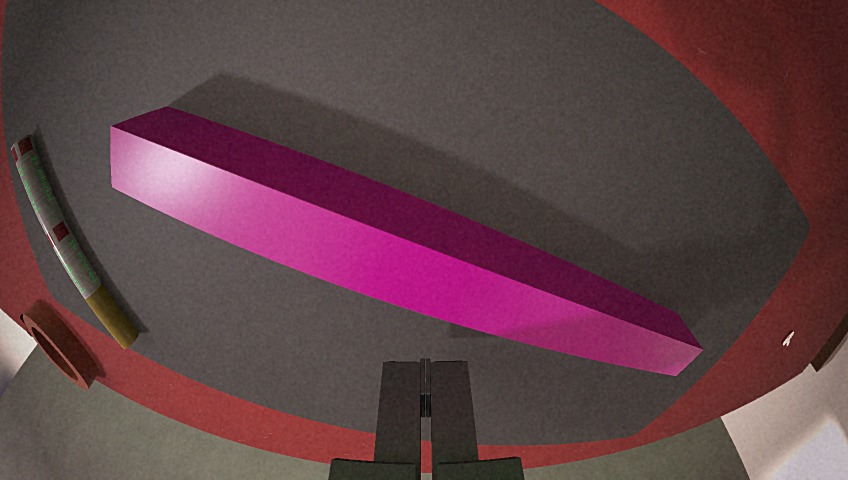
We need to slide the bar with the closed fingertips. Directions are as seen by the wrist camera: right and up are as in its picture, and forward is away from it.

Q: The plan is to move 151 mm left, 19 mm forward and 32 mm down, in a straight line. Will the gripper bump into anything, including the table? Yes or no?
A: No

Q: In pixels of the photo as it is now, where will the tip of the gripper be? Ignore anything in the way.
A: [162, 378]

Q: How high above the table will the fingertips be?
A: 22 mm
